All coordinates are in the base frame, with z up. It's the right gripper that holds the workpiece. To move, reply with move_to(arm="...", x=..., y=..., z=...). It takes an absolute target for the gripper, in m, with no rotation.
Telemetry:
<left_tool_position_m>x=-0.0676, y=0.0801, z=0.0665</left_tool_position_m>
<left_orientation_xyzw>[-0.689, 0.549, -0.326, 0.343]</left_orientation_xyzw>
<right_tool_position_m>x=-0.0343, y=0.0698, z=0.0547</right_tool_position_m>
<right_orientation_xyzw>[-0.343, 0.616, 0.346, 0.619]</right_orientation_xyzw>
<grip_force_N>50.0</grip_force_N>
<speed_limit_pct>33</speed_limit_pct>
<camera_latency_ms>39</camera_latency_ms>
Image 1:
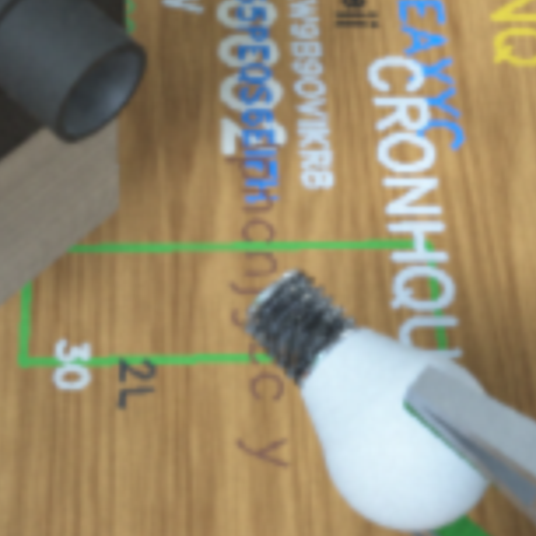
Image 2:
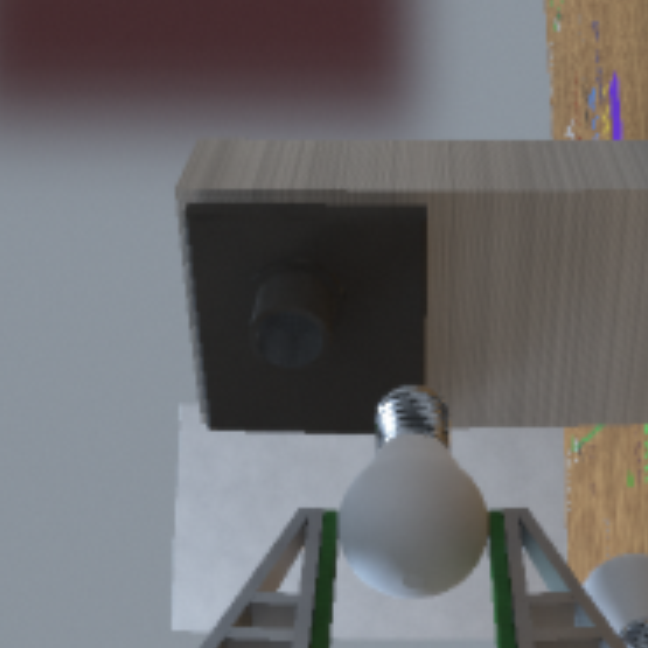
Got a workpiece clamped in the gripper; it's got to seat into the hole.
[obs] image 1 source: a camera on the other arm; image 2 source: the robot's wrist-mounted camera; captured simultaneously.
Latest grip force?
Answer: 50.0 N
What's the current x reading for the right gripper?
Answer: -0.0343
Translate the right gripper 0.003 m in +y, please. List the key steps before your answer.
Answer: Now at x=-0.0343, y=0.0698, z=0.0547
Move by x=0.0000, y=0.0030, z=0.0000
x: -0.0343 + 0.0000 = -0.0343
y: 0.0698 + 0.0030 = 0.0728
z: 0.0547 + 0.0000 = 0.0547
=> move_to(arm="right", x=-0.0343, y=0.0728, z=0.0547)
